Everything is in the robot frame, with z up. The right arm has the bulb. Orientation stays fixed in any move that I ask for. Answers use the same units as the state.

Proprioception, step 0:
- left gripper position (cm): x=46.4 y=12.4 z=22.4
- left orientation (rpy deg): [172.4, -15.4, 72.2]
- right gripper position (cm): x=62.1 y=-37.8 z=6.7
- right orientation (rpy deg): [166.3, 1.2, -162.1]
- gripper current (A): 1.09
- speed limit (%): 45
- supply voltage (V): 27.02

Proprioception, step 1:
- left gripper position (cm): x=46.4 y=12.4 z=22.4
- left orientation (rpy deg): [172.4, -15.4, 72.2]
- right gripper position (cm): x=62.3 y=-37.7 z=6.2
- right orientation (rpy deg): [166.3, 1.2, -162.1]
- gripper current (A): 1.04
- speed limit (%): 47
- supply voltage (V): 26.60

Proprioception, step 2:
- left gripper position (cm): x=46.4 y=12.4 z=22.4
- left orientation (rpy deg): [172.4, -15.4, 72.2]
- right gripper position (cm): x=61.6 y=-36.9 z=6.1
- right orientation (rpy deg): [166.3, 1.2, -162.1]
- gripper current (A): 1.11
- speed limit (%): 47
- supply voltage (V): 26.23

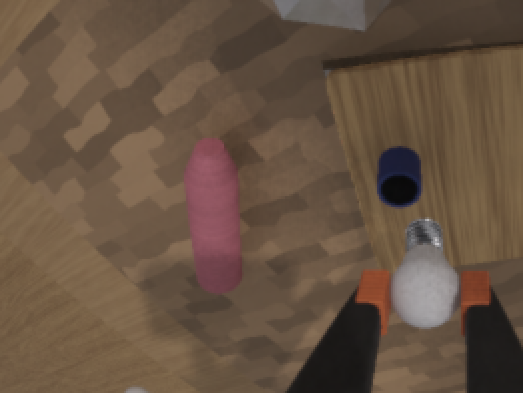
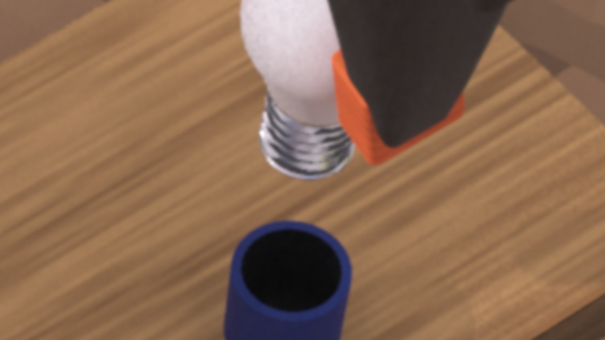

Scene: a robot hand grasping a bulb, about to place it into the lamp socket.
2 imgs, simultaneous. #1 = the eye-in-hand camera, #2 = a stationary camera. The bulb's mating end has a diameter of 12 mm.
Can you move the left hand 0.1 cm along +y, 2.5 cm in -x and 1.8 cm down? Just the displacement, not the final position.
x=-2.5 y=0.1 z=-1.8
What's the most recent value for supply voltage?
26.23 V
